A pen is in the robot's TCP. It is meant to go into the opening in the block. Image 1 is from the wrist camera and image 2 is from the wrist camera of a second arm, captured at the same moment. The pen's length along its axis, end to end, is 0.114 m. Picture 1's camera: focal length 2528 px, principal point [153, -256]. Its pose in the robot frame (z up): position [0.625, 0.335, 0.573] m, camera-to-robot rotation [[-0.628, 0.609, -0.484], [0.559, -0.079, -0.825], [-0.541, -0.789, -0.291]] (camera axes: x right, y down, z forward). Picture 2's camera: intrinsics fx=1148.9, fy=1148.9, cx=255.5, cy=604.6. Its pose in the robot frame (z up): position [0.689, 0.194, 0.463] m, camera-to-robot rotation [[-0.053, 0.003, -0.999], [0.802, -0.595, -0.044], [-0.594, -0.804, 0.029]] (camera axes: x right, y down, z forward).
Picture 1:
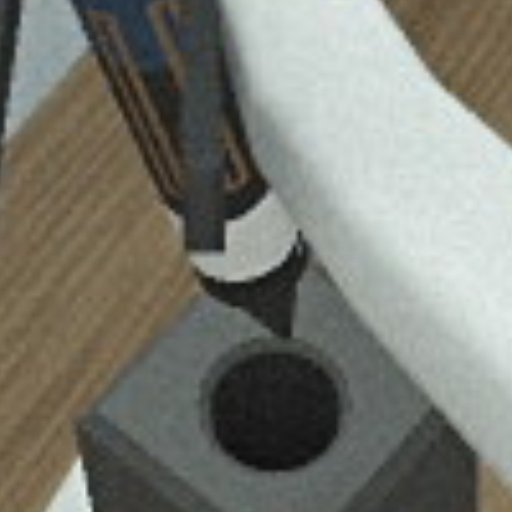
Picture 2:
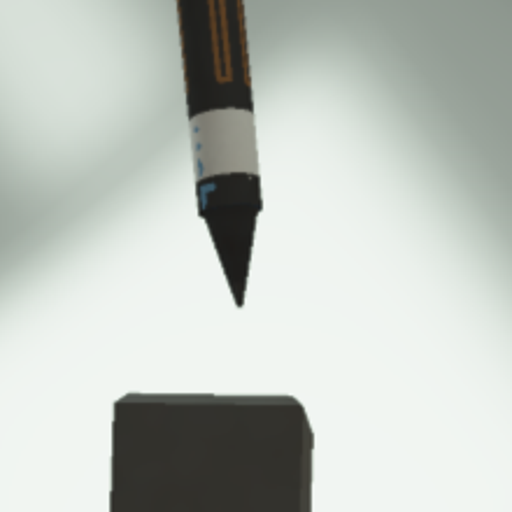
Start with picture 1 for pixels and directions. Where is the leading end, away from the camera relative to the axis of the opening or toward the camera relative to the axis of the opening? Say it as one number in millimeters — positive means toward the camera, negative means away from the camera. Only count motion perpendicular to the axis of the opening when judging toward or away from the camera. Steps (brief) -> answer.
Picture 1: leading end at [286, 335], opening at [274, 405]
Picture 2: leading end at [240, 308], opening at [224, 407]
Let g be the gap along the axis, d the offset away from picture 1's camera, and s the offset to the right in picture 1
s ≈ 1.1 mm
In picture 1 it looks 4.2 mm out along the axis: 0.46 g + 0.89 d - 0.01 s = 4.2
In picture 2 it looks 10.6 mm out along the axis: 0.99 g - 0.13 d - 0.1 s = 10.6
Solving: g = 10.7 mm, d = -0.8 mm
Final answer: +0.8
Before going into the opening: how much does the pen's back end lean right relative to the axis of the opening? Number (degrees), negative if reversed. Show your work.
Leading end at [286, 335]
30 mm back along its center line: [173, 70]
If it were straight, that would be at [265, 59]
The difference has a component of 92.6 px left
At about 18.55 px/mm, that's 92.6 / 18.55 = 5.0 mm
Its back end leans asin(5.0 / 30) = 10° that way, so its leading end points right
Final answer: -10
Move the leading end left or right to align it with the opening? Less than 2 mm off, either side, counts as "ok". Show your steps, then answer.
Leading end at [286, 335], opening at [274, 405]
Gap along the axis ≈ 10.7 mm
Pushed straight in, it lands at [292, 415]
Its miss has a component of 16.2 px right
Scale that way ≈ 15.19 px/mm
Offset = 16.2 / 15.19 = 1.1 mm
Final answer: ok
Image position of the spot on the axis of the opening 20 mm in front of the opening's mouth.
[261, 247]
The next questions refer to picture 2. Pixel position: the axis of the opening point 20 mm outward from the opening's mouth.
[230, 221]
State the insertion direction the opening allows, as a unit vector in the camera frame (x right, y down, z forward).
[-0.03, 1.00, 0.00]
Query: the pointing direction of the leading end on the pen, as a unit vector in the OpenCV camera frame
[0.10, 0.99, 0.11]
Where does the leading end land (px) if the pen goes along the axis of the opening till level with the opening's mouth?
[236, 407]
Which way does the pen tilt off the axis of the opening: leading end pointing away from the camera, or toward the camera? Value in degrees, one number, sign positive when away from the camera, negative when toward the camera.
+6
